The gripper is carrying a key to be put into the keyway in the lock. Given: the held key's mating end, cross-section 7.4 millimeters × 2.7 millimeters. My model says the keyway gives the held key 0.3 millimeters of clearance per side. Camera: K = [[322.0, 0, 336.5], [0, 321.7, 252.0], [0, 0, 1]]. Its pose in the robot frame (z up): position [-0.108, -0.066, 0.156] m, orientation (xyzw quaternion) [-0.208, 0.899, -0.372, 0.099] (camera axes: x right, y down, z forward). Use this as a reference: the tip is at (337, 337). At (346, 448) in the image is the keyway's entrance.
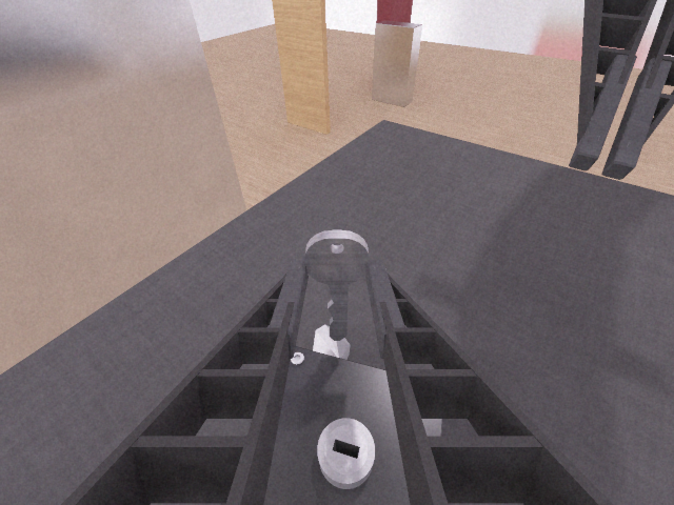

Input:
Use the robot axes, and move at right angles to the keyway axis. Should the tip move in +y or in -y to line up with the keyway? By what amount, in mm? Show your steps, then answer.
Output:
Move right ≈ 1.9 mm, along [-0.88, -0.47, 0.00]
Move away from the camera ≈ -38.0 mm, along [0.47, -0.88, 0.00]
y: 1.9 × -0.47 + -38.0 × -0.88 = 32.5 mm
Final answer: 32.5 mm +y
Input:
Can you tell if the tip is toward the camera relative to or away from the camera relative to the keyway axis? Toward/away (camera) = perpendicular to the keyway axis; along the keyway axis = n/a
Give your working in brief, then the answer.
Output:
Tip at (337, 337), keyway at (346, 448)
Gap along the axis ≈ 1.1 mm
Pushed straight in, it lands at (337, 339)
Its miss has a component of 108.1 px away from the camera
Scale that way ≈ 2.85 px/mm
Offset = 108.1 / 2.85 = 37.9 mm
Final answer: away
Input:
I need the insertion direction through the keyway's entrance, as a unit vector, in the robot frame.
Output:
[0.00, 0.00, -1.00]
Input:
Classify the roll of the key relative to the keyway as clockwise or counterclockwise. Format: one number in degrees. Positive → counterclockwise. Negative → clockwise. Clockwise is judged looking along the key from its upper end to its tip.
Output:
17
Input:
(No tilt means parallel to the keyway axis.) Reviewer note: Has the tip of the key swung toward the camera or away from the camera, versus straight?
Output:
The tip has swung 3° toward the camera.
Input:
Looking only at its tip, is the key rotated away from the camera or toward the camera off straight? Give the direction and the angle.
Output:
Toward the camera, 3°
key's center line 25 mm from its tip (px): (337, 295)
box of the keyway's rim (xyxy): [332, 439, 360, 459]
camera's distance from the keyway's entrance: 11.7 cm
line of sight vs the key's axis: 34 deg
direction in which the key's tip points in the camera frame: [0.00, 0.75, 0.66]
